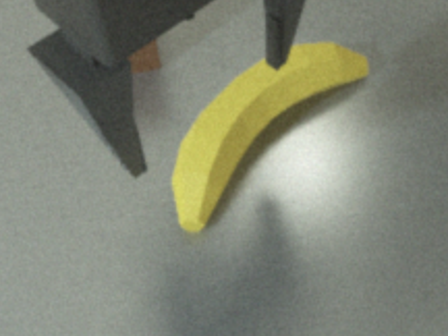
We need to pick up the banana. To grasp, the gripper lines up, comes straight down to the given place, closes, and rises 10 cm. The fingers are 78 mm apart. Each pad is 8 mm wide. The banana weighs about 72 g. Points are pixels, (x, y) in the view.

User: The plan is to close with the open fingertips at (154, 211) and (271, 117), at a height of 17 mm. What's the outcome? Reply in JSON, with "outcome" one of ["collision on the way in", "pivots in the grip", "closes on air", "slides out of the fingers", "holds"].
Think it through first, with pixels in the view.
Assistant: Way in: a finger hits the banana at (267, 110).
Answer: {"outcome": "collision on the way in"}
